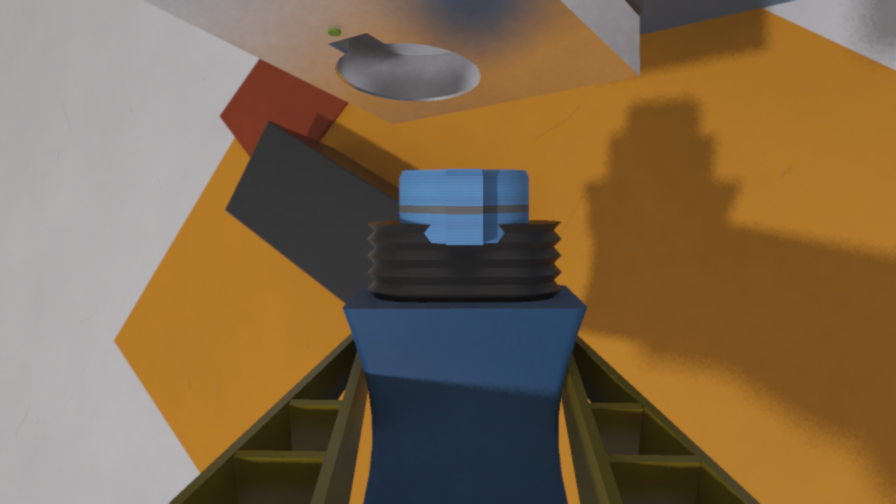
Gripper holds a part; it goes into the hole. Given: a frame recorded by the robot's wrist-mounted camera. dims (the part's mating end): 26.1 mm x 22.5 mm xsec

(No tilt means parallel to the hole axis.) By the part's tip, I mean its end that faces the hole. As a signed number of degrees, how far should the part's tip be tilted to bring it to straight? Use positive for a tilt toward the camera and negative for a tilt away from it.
-15°

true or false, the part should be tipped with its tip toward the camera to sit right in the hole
false

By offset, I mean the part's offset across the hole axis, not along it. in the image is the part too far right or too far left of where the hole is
too far right

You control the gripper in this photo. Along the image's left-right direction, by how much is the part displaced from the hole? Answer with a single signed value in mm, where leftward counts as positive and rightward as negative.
-10.3 mm

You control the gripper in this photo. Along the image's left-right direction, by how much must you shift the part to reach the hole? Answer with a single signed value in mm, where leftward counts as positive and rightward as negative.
+10.3 mm

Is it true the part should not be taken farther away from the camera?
Yes

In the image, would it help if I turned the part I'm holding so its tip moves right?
Yes

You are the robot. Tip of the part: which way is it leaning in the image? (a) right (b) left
b
